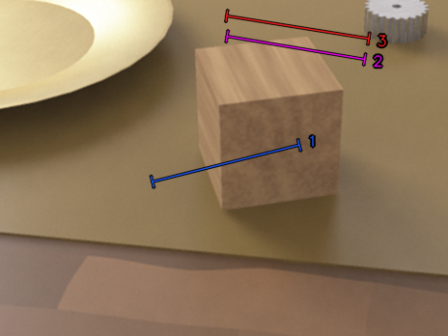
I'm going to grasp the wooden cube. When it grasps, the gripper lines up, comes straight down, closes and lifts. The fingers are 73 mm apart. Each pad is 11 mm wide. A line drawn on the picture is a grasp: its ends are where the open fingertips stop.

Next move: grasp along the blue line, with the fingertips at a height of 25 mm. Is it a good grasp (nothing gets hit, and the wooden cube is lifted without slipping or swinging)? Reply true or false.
false
